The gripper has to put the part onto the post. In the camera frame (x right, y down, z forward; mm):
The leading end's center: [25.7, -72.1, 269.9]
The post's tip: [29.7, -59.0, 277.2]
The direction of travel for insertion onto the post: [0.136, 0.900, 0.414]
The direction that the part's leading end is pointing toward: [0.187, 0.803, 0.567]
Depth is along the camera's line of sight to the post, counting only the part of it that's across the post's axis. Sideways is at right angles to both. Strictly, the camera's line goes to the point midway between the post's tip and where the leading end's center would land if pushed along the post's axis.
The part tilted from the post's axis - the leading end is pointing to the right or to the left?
right
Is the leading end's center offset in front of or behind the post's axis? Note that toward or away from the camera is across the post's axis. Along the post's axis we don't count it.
in front
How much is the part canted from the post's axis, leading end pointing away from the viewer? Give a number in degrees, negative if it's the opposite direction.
10.6
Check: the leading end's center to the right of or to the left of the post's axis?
left
